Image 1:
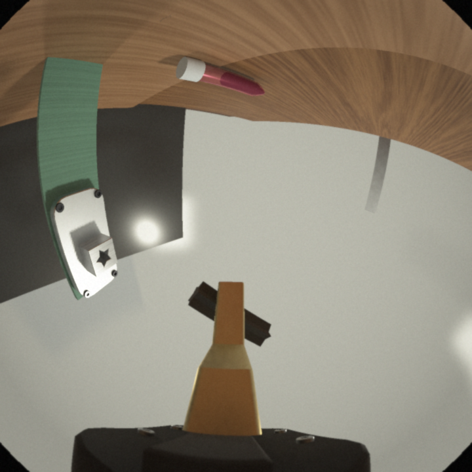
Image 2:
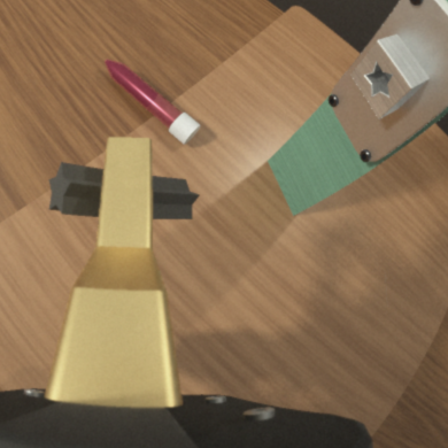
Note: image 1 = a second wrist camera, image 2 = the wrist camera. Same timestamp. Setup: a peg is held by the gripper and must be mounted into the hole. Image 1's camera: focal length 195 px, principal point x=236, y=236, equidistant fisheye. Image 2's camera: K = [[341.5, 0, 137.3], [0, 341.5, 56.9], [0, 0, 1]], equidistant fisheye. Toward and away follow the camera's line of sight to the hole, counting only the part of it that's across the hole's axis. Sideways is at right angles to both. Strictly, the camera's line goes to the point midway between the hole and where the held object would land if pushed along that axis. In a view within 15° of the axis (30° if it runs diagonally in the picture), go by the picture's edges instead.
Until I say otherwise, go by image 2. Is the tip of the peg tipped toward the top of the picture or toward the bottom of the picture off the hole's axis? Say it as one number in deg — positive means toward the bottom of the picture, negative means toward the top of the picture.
17
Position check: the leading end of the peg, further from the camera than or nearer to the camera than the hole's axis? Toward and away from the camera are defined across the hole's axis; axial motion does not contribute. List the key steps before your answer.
Image 2: tip at x=184, y=200, hole at x=378, y=81
Image 1: tip at x=194, y=293, hole at x=104, y=257
Let g be the gap along the axis, d the offset away from image 2's camera, and s the offset downward in image 2
s ≈ 13.5 mm
In image 2 it looks 59.0 mm out along the axis: 0.61 g + 0.79 d - 0.06 s = 59.0
In image 1 it looks 39.3 mm out along the axis: 0.64 g - 0.43 d - 0.64 s = 39.3
Solving: g = 82.8 mm, d = 11.8 mm
Final answer: further
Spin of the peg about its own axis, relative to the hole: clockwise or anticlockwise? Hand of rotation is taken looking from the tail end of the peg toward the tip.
anticlockwise
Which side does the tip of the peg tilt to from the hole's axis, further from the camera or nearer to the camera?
further
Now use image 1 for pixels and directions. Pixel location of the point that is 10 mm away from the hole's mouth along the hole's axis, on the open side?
x=112, y=261
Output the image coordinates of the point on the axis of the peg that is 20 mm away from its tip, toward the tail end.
x=232, y=317
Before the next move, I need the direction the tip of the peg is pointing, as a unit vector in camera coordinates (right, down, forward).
[-0.79, -0.60, -0.15]
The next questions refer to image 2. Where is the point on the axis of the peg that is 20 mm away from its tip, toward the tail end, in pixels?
x=127, y=197
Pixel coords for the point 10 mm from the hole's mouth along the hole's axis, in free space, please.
x=363, y=87
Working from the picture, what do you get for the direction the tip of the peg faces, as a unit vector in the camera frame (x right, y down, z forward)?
[0.80, 0.30, 0.53]
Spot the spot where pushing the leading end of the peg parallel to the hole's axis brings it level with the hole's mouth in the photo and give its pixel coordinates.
x=371, y=122
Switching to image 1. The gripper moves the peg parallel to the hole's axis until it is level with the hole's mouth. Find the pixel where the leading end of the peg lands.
x=87, y=245
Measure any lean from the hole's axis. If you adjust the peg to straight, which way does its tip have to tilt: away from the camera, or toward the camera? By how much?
Away from the camera, 31 degrees
